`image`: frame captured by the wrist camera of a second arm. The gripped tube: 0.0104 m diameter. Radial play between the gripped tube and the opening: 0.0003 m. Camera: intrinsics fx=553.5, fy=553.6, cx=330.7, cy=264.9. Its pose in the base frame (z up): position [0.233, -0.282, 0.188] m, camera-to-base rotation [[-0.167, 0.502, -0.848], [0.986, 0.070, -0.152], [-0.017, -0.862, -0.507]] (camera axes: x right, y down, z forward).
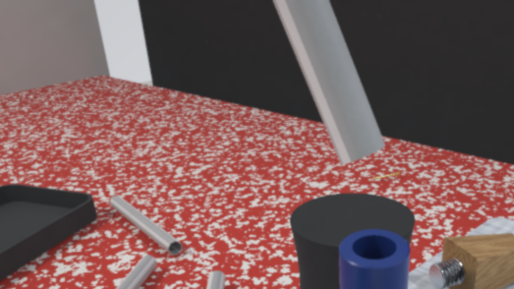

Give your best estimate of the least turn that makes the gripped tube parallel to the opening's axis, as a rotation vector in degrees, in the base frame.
[-24, 14, 2]

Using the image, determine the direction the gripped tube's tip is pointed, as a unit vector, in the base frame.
[0.16, 0.41, -0.90]

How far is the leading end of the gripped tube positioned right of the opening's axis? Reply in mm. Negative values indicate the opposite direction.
-2.9

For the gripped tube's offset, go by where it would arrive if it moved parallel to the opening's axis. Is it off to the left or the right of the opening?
left

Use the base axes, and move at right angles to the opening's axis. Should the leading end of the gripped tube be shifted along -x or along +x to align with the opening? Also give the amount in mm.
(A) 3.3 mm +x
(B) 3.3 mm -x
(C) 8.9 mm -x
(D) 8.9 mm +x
B

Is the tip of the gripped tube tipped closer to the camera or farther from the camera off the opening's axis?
closer

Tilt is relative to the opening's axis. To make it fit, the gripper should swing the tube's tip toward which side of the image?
Left

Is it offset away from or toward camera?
Toward
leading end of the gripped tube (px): x=362, y=154
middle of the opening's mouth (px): x=374, y=247
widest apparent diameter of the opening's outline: 45 px
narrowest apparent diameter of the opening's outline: 24 px
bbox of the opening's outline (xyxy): [352, 235, 396, 259]
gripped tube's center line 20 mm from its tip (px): x=326, y=65
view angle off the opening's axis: 57°
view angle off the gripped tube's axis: 84°
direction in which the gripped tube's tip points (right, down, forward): [0.39, 0.88, 0.26]

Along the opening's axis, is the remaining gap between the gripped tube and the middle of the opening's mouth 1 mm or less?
no
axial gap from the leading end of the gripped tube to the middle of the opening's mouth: 25.9 mm
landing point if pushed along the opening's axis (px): x=362, y=253
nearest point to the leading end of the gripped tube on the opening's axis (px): x=376, y=149
